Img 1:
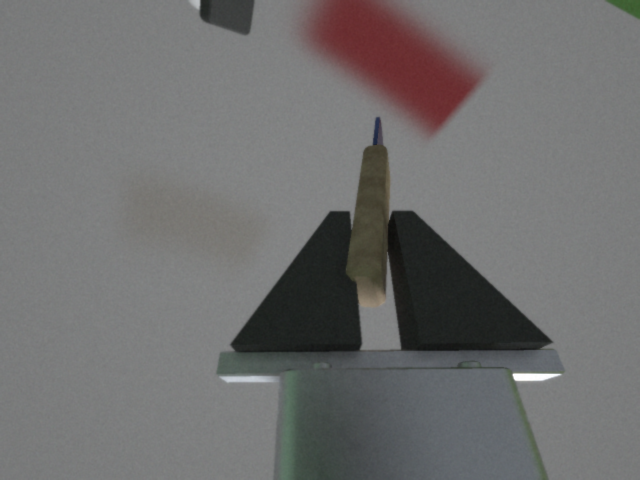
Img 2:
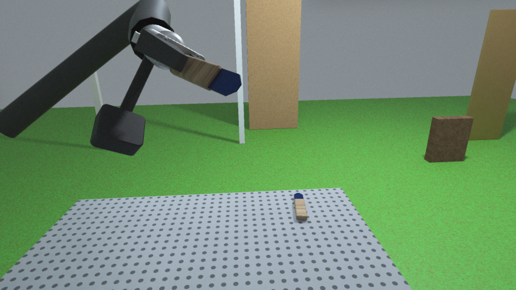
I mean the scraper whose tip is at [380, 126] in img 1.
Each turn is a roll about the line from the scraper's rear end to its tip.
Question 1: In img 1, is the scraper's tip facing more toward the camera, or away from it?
away
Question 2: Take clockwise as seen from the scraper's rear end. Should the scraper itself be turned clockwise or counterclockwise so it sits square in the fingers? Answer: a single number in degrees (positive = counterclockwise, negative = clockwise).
-14.6
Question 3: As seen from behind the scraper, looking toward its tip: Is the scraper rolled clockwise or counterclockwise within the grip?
counterclockwise
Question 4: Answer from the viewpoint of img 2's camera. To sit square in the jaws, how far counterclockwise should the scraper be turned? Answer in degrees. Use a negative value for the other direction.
14.6
